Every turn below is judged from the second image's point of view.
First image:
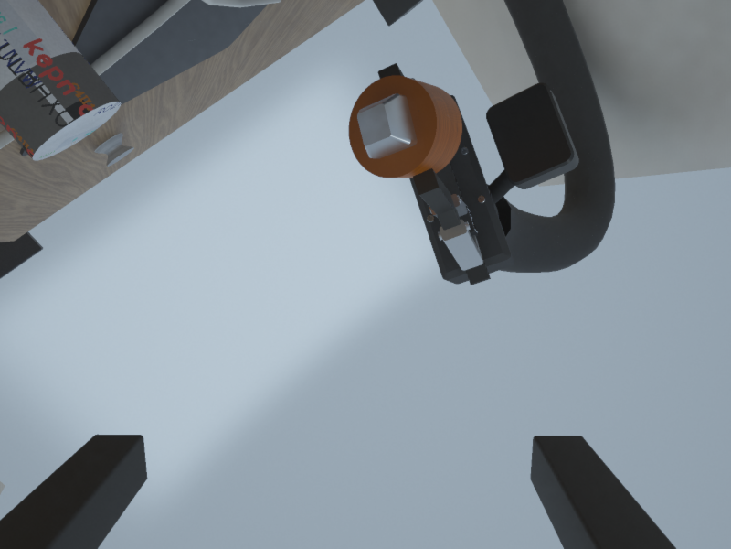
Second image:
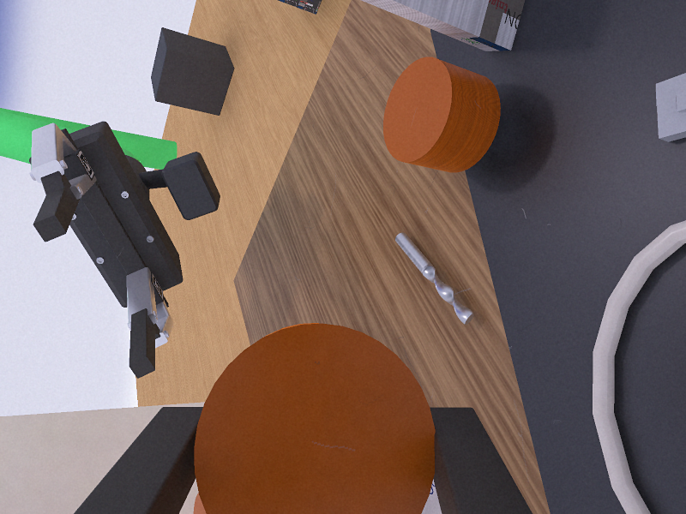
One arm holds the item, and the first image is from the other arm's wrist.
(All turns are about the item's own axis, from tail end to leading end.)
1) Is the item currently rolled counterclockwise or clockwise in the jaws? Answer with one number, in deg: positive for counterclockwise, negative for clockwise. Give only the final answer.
8
